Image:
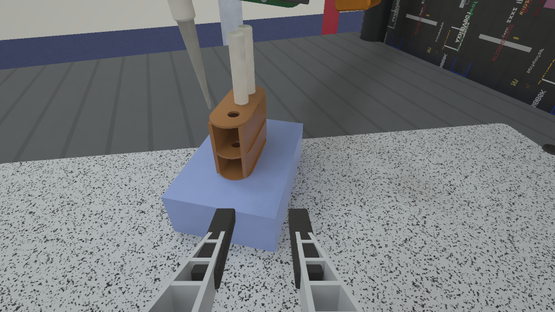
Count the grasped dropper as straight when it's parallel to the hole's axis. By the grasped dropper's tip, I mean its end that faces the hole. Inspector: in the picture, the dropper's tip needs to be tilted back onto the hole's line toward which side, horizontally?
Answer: Left
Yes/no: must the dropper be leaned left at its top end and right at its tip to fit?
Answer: no
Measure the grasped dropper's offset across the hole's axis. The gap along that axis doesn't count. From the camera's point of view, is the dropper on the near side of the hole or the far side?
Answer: The near side.
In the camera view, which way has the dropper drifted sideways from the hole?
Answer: To the left
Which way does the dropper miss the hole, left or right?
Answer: left
